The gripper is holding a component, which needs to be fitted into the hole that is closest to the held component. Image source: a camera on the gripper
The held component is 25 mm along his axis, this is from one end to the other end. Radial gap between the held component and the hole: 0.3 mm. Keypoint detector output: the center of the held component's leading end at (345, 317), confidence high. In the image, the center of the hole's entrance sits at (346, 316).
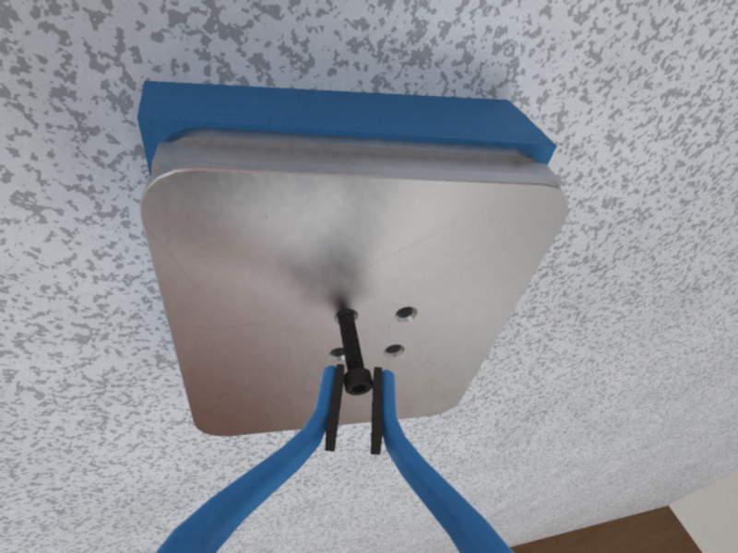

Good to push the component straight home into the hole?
Yes. It's lined up and straight, so guide it straight in.
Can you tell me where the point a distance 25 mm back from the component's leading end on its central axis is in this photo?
(359, 387)
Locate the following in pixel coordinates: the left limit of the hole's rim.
(337, 318)
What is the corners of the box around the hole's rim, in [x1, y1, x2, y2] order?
[337, 310, 355, 322]
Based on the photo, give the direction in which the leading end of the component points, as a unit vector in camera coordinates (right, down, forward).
[-0.18, -0.69, 0.70]
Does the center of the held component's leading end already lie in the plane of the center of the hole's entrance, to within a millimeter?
Yes
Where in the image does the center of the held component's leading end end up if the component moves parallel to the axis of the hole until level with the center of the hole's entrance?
(345, 316)
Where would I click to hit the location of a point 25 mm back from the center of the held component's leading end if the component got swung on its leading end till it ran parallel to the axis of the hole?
(359, 387)
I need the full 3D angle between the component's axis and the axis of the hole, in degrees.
0.1 deg
